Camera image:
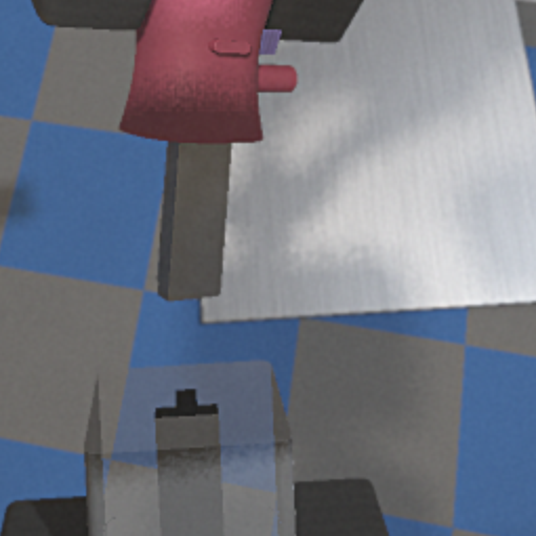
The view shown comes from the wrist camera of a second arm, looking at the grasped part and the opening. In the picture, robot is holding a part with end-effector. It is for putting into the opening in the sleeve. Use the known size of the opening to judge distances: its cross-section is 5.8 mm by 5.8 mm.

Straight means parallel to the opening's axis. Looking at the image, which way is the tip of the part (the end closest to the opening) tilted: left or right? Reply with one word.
left

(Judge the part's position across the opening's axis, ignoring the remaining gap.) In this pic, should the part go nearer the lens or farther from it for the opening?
Farther

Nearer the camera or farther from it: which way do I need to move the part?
Farther from it.
